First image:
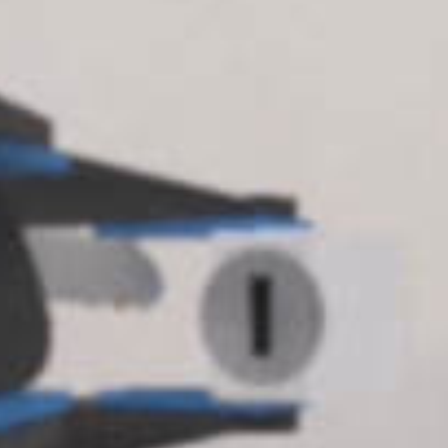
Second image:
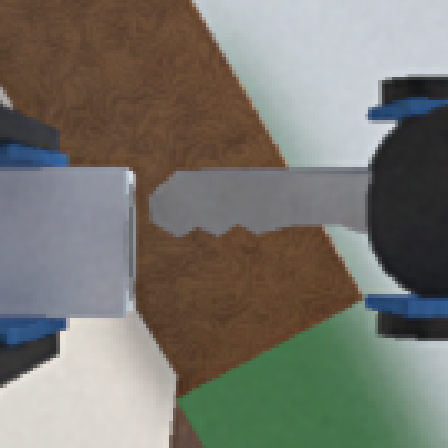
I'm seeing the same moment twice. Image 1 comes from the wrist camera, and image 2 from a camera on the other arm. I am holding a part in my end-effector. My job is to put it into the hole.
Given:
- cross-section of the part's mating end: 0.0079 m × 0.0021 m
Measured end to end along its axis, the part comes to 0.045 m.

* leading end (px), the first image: (153, 279)
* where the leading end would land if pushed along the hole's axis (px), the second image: (123, 207)
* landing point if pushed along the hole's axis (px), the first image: (167, 279)
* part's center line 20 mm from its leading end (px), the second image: (336, 205)
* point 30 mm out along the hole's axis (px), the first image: (105, 323)
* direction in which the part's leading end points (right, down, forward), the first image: [0.53, 0.01, 0.85]
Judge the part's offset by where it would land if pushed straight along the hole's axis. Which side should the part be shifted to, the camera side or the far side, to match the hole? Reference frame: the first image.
The camera side, 10 mm.
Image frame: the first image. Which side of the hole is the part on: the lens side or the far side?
the far side
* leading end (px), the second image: (150, 207)
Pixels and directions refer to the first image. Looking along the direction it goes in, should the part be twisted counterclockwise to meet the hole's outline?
No.
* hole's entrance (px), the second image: (131, 241)
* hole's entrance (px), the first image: (260, 316)
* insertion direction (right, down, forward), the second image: [-0.99, 0.00, 0.13]
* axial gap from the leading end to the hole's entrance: 0.003 m
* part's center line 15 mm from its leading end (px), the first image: (74, 277)
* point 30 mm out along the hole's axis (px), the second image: (391, 241)
